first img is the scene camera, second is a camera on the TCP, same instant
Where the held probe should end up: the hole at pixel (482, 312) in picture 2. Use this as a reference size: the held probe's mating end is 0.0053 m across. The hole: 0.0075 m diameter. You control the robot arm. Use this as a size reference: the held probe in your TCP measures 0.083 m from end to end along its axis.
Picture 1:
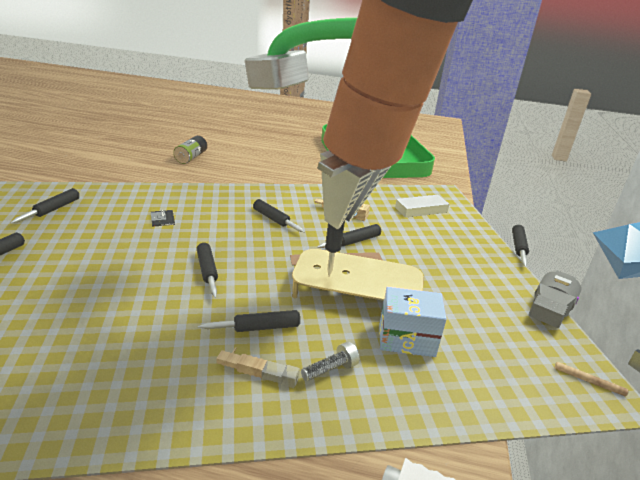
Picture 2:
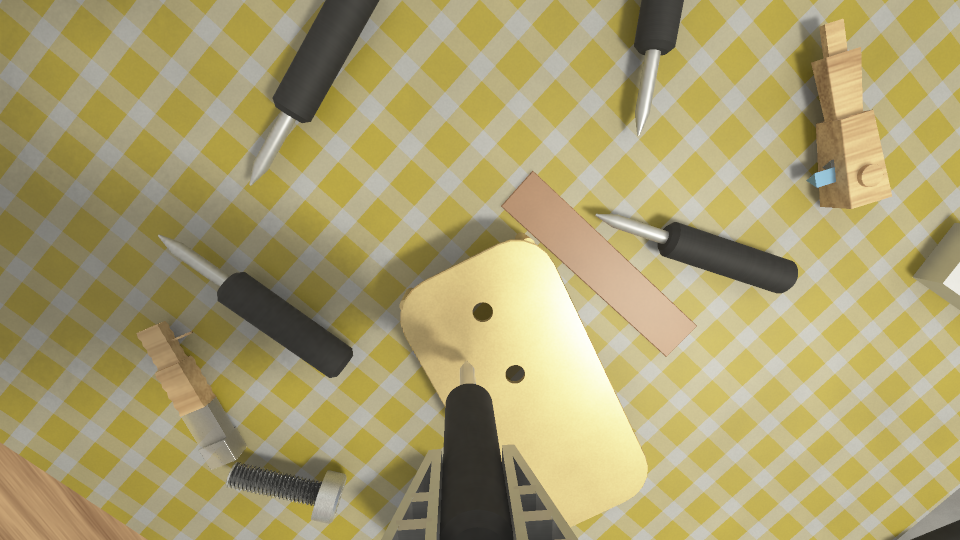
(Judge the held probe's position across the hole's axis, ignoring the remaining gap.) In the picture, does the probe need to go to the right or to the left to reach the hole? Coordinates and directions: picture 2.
It needs to go to the right.

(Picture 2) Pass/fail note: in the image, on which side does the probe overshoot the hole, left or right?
Left

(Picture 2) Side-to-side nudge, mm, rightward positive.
8 mm

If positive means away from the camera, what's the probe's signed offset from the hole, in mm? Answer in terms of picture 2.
+18 mm

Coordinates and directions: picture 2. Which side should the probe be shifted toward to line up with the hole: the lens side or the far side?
the lens side
